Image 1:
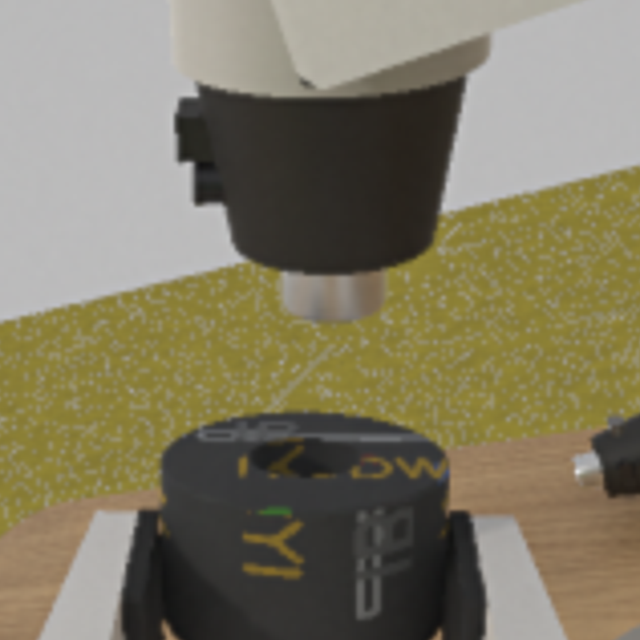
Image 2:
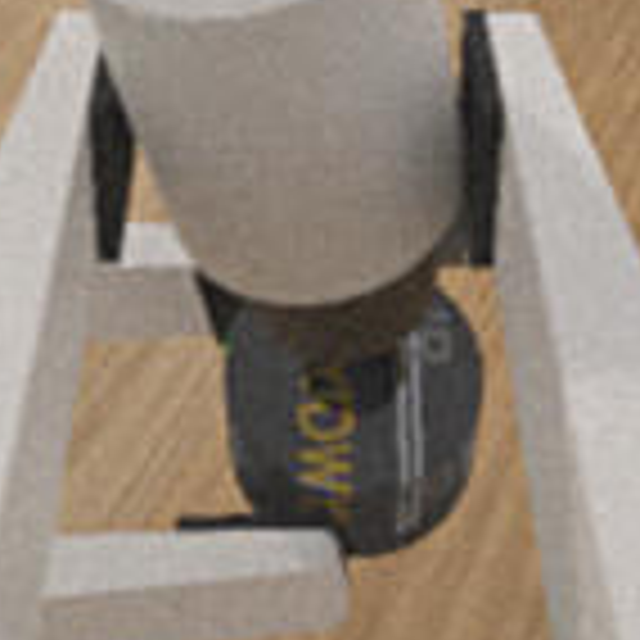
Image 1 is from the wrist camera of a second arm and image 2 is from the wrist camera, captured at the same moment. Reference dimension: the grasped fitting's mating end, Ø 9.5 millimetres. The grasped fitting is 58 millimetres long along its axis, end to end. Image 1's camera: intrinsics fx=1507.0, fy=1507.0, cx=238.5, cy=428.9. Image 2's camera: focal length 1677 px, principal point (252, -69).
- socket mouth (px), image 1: (305, 456)
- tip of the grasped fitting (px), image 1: (333, 302)
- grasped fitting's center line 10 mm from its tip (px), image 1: (332, 198)
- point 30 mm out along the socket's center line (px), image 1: (308, 138)
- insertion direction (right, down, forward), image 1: [0.01, 0.94, 0.33]
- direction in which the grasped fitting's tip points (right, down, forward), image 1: [0.04, 0.88, 0.48]
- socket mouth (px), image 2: (353, 367)
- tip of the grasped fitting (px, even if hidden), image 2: (353, 313)
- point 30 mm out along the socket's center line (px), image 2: (358, 205)
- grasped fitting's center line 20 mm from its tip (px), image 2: (319, 191)
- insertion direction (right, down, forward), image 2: [0.03, 0.68, 0.73]
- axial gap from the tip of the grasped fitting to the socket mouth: 15 mm
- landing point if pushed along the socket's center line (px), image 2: (351, 388)
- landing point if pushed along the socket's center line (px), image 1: (331, 457)
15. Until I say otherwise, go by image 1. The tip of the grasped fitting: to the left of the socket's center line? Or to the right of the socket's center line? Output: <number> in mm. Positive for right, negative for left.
2
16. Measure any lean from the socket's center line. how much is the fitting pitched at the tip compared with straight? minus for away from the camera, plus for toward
-9°
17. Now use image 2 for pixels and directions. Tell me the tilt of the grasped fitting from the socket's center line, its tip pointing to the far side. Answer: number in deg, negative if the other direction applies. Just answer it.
-1
